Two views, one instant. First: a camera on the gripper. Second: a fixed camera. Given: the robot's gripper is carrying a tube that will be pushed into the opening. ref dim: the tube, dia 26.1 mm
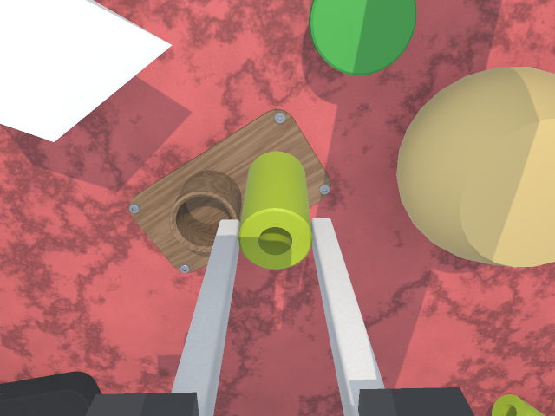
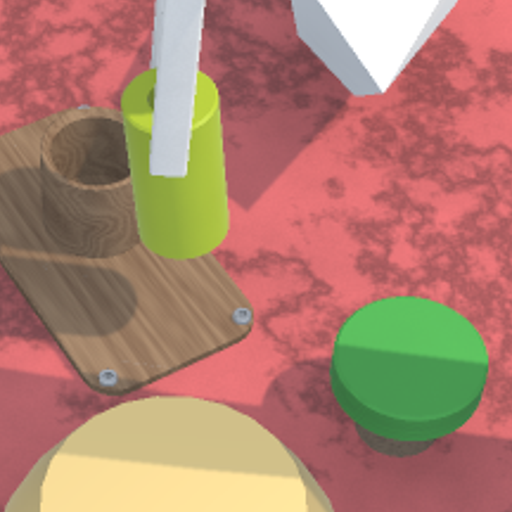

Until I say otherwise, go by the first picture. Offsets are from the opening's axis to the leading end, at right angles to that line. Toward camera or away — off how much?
32.9 mm toward the camera.
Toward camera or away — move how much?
32.9 mm away from the camera.
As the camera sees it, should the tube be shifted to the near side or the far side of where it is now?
the far side
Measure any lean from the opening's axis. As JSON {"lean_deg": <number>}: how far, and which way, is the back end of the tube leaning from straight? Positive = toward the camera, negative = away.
{"lean_deg": -6}
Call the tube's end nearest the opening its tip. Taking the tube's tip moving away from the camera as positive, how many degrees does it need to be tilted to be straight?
6°
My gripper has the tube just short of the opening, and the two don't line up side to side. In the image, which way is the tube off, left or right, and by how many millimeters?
Right, 30.0 mm
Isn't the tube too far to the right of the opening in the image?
Yes
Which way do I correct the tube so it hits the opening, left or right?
left
